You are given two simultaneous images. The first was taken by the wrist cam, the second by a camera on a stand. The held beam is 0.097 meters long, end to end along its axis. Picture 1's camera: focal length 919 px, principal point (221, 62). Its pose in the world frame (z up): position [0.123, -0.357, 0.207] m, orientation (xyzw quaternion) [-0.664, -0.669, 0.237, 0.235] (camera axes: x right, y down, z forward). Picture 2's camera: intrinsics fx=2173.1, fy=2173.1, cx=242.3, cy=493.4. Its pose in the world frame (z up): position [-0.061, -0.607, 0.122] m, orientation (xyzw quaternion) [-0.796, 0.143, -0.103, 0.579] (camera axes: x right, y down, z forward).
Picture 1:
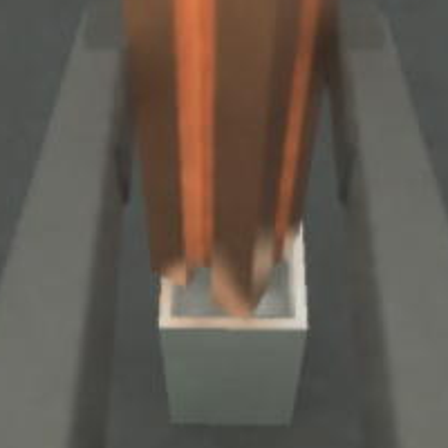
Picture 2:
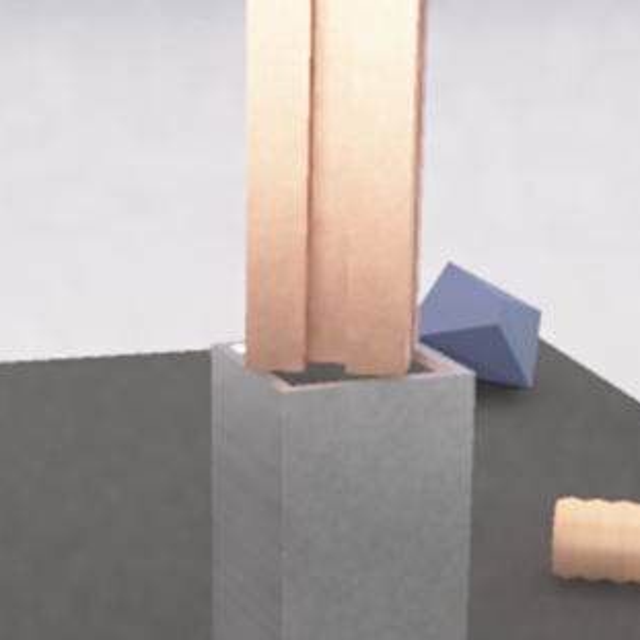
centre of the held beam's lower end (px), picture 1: (226, 251)
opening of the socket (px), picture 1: (233, 260)
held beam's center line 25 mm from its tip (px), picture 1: (229, 182)
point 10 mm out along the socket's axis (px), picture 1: (233, 234)
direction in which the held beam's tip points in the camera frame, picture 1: [-0.01, 0.62, 0.79]
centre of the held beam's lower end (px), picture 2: (333, 354)
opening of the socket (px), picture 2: (339, 357)
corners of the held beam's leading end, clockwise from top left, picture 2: (267, 334), (417, 340), (405, 376), (244, 369)
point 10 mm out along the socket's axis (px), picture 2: (340, 281)
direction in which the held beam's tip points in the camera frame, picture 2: [-0.01, 0.96, 0.29]
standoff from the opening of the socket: 0.9 mm
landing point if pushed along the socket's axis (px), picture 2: (333, 361)
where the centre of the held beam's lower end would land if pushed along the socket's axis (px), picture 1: (226, 254)
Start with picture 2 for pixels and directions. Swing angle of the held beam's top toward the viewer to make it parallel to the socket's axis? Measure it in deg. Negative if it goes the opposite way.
+1
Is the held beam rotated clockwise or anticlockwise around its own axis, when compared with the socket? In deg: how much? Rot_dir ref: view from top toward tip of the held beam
clockwise, 29°
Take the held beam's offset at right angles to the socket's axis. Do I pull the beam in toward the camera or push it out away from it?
Push it out away from the camera, 1.7 mm.
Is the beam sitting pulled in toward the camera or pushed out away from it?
Pulled in toward the camera, 1.7 mm.
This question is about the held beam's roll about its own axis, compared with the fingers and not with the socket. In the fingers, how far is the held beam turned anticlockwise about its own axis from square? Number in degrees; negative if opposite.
-29
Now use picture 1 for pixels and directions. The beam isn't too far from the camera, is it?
Yes, it is.
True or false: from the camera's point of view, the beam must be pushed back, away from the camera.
False
